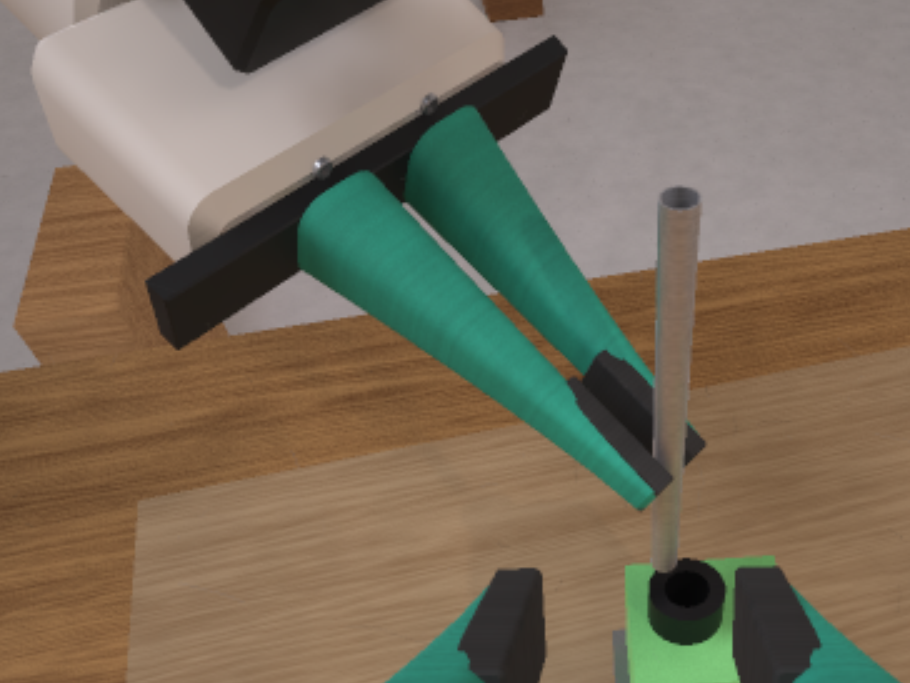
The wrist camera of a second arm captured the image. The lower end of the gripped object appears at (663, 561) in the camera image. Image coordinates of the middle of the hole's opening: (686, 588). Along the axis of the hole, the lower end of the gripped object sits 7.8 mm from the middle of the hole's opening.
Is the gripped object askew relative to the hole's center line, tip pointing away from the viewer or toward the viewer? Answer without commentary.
away

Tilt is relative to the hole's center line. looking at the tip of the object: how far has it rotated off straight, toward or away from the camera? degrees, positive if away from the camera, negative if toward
+2°

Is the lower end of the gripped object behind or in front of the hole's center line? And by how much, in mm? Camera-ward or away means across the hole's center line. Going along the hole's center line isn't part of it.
4 mm behind

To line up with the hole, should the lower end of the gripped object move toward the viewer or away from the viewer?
toward

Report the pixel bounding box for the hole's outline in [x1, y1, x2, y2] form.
[664, 570, 709, 607]

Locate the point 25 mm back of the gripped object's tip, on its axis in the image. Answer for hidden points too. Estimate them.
(666, 507)

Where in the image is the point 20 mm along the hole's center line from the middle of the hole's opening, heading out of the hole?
(690, 546)

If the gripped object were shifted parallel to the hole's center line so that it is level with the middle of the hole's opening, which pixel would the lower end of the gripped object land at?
(663, 577)

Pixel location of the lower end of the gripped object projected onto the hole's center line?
(688, 573)

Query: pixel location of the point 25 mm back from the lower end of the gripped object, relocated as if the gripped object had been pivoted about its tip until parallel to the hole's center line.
(665, 504)
